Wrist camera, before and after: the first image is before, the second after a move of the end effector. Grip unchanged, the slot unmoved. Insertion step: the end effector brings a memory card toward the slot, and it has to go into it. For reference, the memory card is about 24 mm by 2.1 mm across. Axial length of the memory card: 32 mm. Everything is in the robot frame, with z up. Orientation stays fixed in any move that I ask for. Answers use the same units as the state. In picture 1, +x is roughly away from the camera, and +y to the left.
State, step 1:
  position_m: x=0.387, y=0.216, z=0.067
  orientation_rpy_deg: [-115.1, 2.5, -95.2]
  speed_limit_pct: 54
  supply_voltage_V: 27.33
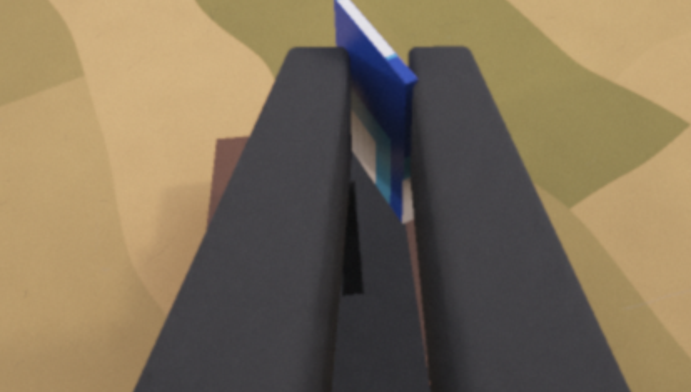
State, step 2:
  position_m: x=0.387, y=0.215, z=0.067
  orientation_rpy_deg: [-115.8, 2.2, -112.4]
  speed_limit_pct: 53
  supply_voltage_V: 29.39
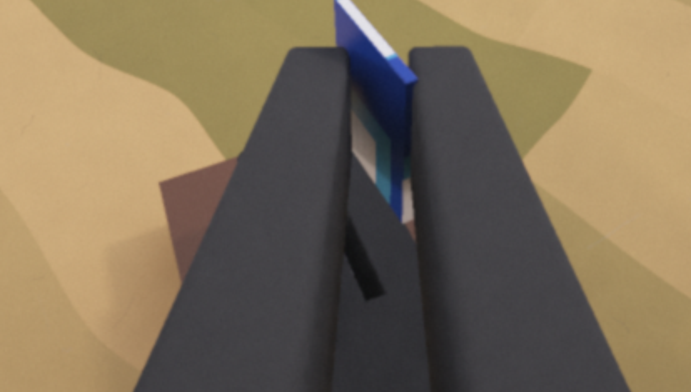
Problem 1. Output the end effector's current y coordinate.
0.215 m
